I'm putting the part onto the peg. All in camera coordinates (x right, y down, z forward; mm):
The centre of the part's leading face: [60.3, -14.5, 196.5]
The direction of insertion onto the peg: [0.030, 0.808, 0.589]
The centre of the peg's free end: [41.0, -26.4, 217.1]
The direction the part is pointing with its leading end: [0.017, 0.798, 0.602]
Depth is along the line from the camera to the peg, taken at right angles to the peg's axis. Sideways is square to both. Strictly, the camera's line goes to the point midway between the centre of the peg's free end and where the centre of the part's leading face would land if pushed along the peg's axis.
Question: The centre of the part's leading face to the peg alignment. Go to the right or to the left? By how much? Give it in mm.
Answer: 24.7 mm left

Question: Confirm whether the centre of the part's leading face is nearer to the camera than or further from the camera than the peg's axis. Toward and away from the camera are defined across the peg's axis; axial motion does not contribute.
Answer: Nearer

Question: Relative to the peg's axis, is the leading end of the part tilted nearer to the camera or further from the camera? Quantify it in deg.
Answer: 1 degree further

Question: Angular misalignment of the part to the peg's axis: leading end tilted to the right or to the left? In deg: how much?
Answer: 1 degree left
